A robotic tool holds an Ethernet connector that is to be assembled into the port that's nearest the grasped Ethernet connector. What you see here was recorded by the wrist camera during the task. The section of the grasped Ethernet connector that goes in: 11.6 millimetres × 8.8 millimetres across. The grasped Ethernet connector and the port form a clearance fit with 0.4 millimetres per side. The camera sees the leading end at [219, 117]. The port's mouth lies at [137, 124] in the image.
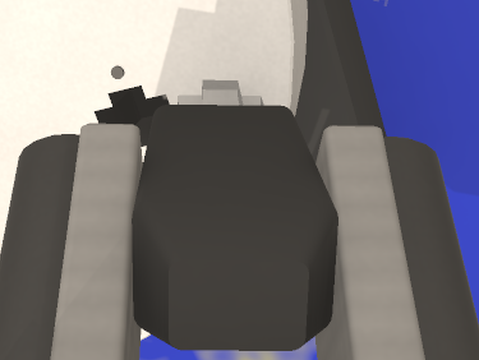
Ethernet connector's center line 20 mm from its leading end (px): [224, 166]
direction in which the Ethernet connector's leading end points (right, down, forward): [-0.01, -0.26, 0.96]
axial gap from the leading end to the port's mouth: 3 mm
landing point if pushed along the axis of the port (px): [224, 109]
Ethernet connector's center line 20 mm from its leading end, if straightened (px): [180, 179]
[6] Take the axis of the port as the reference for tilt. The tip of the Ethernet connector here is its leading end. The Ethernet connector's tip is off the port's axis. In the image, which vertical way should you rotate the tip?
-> Up
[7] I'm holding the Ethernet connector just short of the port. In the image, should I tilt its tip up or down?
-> Up
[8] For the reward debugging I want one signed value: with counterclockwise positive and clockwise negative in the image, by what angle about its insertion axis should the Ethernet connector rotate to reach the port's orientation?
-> 18.5°
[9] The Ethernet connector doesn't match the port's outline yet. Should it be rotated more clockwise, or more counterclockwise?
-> It should be rotated more counterclockwise.
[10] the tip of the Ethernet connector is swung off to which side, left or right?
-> left
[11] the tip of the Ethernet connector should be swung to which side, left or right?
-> right
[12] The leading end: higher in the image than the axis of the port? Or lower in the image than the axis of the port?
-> higher
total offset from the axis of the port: 14 mm
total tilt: 15.8 deg
